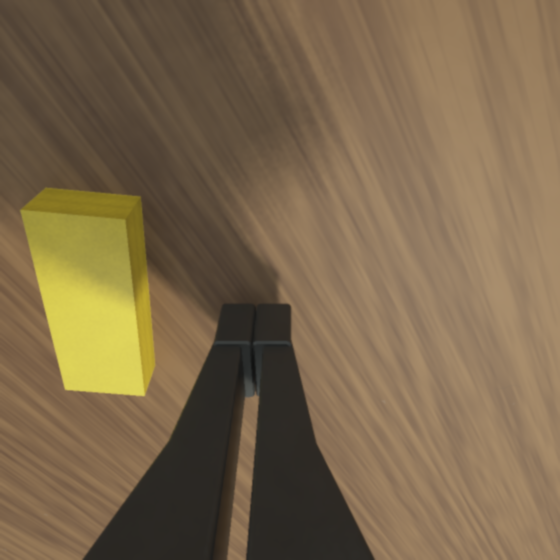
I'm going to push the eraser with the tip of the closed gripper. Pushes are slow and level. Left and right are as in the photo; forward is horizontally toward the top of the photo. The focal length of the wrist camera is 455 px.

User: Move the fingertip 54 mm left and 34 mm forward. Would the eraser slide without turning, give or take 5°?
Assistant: No

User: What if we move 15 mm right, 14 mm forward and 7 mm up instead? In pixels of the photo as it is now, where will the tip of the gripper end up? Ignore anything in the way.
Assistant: (312, 306)

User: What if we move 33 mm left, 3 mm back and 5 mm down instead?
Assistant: (146, 324)
